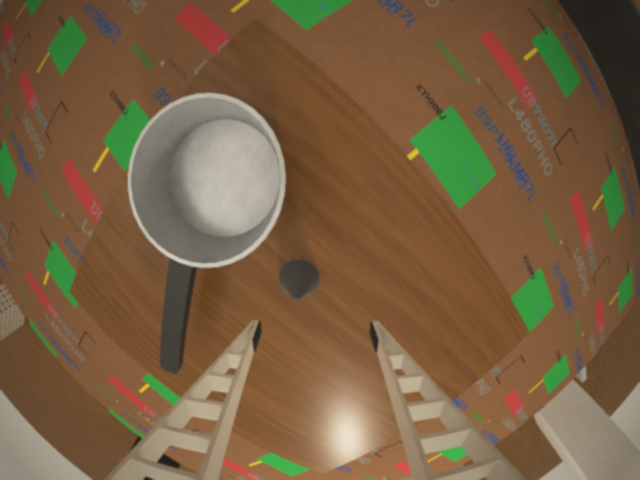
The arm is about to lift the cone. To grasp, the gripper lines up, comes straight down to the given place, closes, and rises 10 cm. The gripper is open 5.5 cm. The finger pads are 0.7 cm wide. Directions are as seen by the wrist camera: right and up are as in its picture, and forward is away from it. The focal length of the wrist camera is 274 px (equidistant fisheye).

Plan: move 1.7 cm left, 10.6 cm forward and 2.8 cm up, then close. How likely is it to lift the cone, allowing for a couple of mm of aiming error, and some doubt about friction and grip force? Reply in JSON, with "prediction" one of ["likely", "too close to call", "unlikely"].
{"prediction": "unlikely"}
